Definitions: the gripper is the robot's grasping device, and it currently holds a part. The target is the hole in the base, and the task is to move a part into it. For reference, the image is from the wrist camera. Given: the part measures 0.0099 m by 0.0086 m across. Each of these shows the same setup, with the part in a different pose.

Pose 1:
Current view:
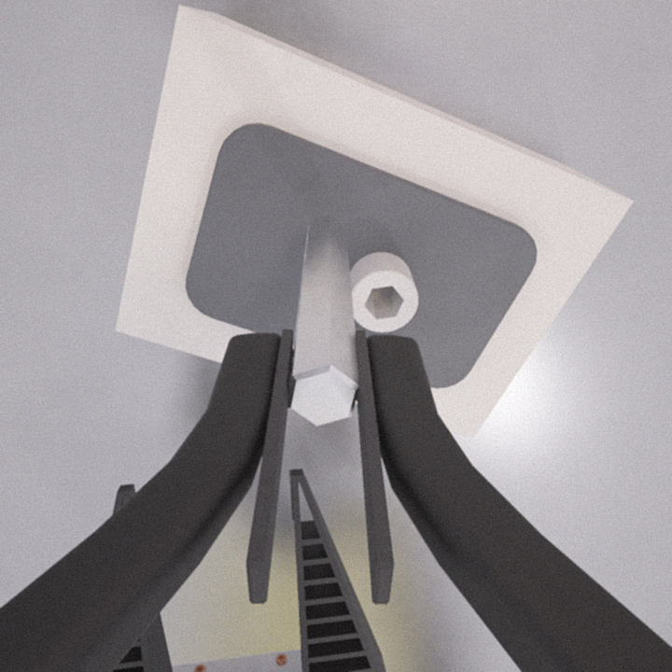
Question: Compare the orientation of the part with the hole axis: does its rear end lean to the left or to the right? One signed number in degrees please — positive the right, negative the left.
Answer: 0
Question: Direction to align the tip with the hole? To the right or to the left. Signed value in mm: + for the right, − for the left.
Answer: +12.2
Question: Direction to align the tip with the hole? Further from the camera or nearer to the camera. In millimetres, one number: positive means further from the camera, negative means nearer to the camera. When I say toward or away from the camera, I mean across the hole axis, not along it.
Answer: +20.1
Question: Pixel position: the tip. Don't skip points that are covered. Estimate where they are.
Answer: (325, 233)

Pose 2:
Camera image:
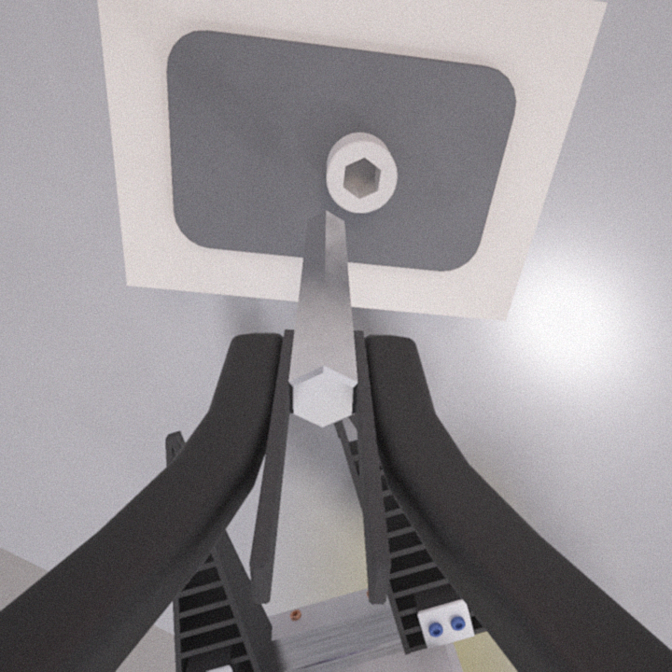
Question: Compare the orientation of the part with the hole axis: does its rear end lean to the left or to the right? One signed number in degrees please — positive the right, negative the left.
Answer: 0
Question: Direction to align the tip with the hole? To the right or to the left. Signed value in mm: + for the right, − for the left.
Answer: +9.8
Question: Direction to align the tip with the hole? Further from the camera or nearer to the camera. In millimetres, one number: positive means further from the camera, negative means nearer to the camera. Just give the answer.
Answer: -8.0
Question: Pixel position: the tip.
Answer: (325, 230)

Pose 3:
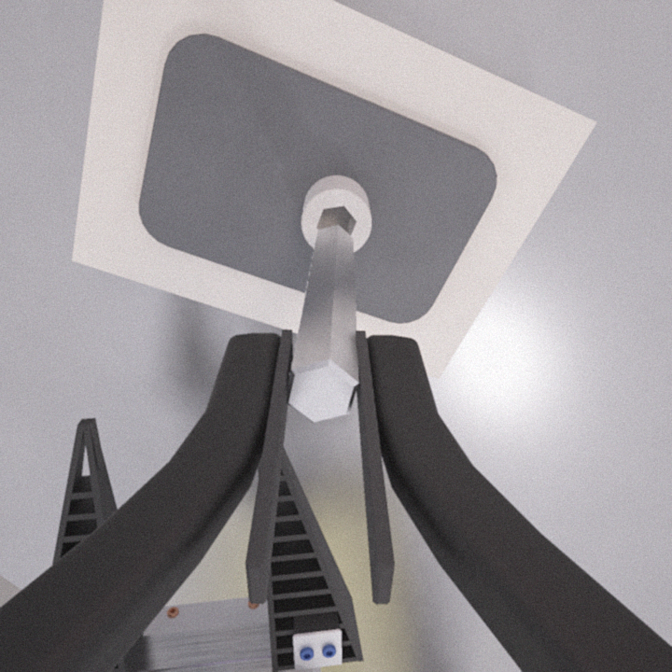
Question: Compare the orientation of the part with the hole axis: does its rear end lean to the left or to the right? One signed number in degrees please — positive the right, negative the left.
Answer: -1
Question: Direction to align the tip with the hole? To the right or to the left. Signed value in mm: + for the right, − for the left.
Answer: +0.7
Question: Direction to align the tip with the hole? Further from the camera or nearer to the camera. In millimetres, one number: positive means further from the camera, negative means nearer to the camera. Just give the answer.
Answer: -1.9
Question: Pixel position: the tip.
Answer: (333, 243)

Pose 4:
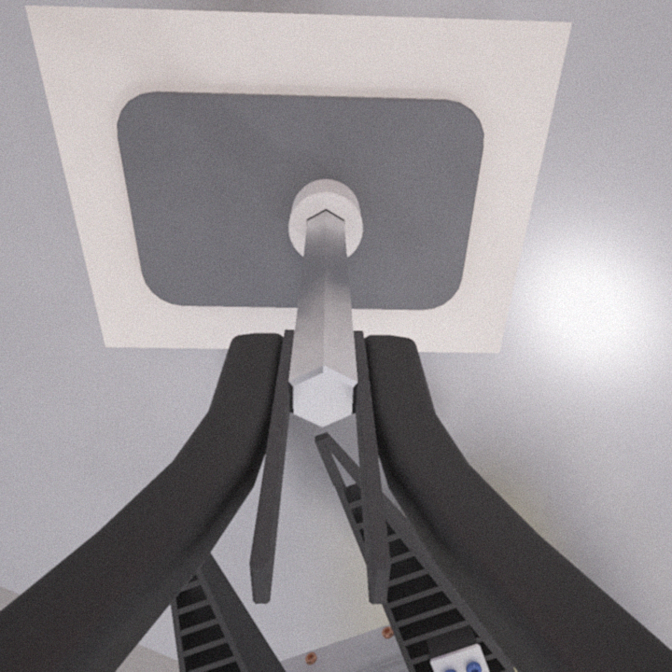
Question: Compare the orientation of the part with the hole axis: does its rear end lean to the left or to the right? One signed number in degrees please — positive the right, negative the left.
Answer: 0
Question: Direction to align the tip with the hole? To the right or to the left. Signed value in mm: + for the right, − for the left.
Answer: 0.0
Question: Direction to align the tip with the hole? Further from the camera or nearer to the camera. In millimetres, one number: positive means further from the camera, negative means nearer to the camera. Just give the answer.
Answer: 0.0
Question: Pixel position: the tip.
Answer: (325, 230)

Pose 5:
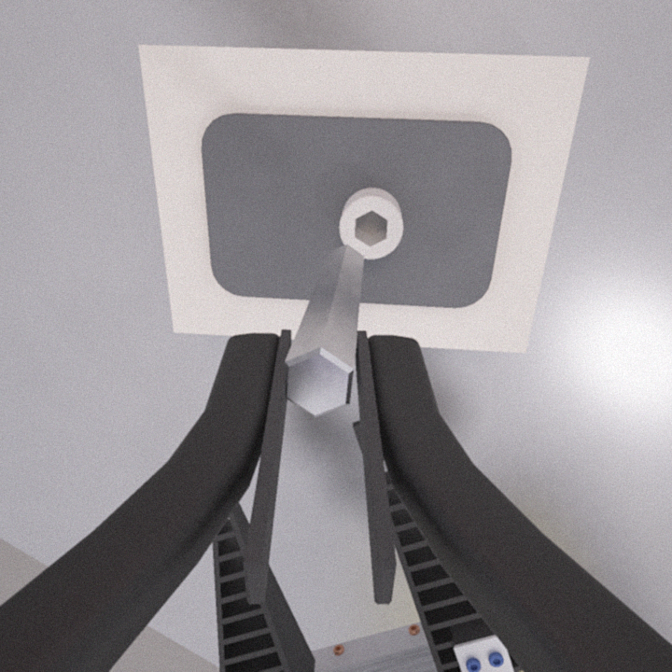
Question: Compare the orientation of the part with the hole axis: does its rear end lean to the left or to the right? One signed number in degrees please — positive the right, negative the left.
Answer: 0
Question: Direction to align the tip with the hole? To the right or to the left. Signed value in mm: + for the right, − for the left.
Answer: +5.8
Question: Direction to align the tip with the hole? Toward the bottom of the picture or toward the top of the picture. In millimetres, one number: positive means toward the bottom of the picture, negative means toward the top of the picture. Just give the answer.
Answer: -3.3
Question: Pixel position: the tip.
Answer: (345, 263)

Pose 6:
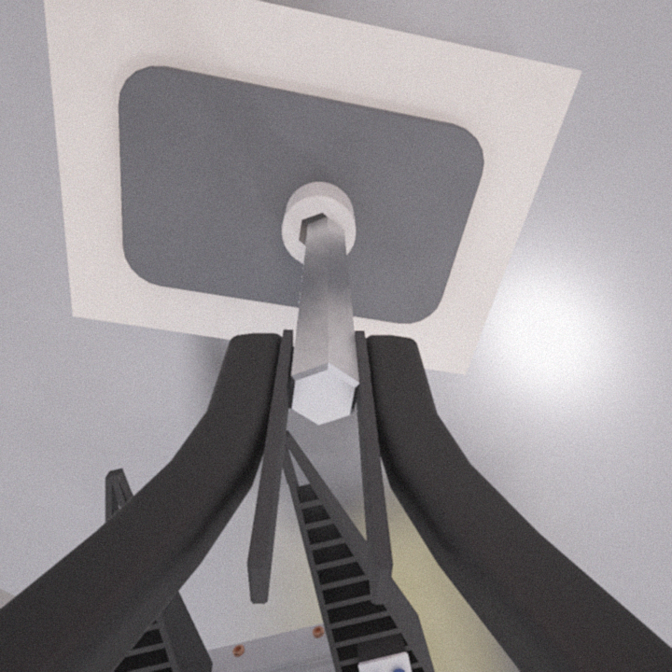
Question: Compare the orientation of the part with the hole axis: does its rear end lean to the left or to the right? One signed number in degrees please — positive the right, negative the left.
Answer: 0
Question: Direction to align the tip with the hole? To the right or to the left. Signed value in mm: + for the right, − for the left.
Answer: -1.5
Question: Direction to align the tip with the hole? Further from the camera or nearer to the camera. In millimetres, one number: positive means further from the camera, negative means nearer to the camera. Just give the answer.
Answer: -0.5
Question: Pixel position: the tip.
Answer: (324, 236)

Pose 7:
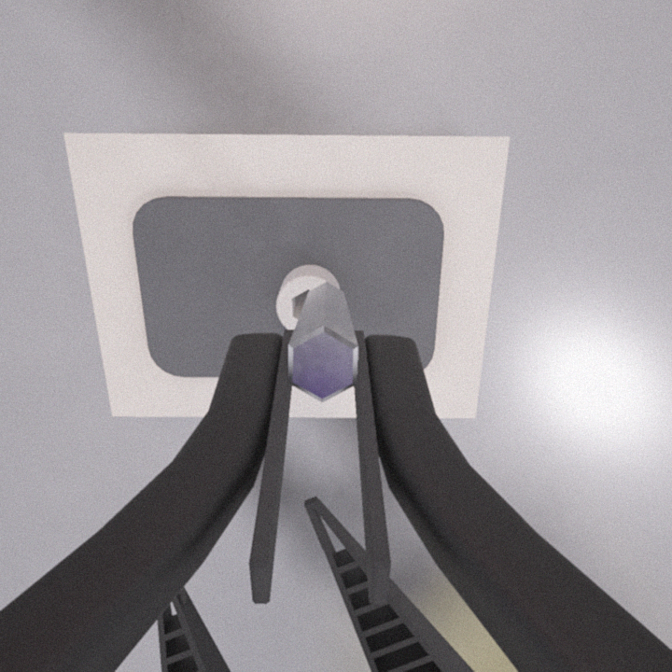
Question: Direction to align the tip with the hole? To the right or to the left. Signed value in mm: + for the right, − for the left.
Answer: -4.4
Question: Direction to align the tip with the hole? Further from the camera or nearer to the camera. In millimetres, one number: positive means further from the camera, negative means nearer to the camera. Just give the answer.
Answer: +5.9
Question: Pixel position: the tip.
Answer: (326, 301)
